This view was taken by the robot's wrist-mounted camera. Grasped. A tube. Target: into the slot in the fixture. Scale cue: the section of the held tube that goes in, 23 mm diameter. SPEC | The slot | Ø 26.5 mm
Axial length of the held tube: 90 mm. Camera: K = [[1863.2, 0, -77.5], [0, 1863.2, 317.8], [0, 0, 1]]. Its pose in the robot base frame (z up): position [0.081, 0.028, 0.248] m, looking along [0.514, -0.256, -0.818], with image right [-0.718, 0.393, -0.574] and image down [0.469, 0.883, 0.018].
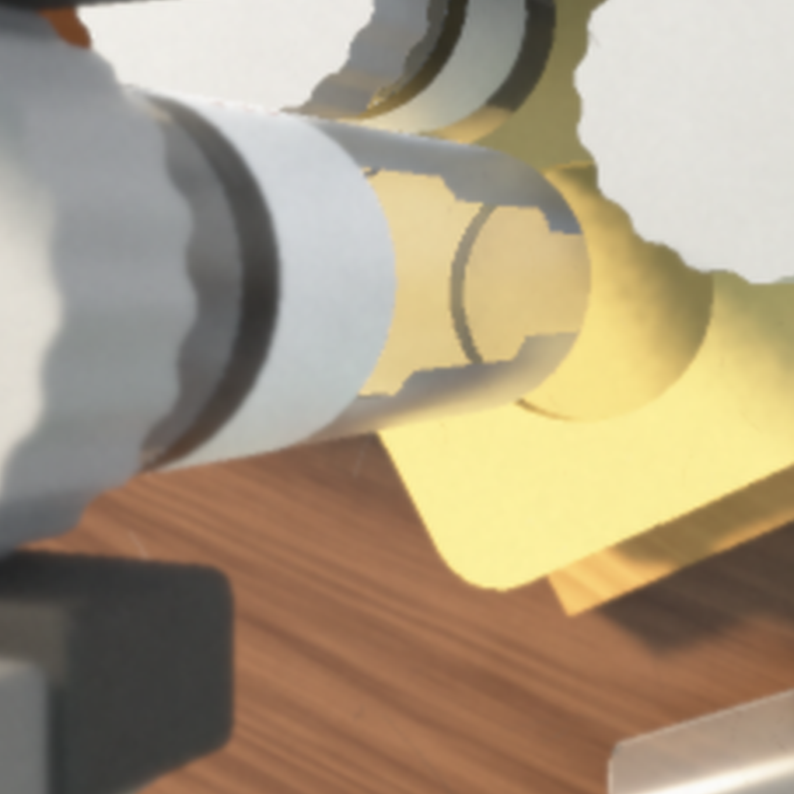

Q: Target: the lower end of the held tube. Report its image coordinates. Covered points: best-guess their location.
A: (457, 279)
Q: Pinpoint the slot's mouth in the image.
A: (576, 292)
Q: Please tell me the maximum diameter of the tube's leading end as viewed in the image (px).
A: 241
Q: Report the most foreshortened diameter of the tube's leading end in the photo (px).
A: 235
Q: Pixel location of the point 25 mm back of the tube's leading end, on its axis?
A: (343, 280)
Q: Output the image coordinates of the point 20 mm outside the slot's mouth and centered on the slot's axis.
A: (514, 294)
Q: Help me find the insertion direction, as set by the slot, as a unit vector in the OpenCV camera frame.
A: [0.57, -0.02, 0.82]
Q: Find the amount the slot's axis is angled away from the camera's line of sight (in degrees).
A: 16
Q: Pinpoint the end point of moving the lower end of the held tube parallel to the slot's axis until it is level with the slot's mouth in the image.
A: (581, 279)
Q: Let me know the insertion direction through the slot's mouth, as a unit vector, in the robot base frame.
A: [0.00, 0.00, -1.00]
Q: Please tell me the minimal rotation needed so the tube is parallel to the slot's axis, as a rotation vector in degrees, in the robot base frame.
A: [0, 0, 0]
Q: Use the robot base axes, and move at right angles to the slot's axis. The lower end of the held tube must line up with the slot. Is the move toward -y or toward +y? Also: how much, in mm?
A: 0.9 mm +y
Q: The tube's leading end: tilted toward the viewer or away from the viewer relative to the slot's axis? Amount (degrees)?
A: 0°
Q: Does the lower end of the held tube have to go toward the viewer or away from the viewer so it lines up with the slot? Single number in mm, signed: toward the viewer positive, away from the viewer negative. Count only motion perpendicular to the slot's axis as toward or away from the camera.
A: -0.5
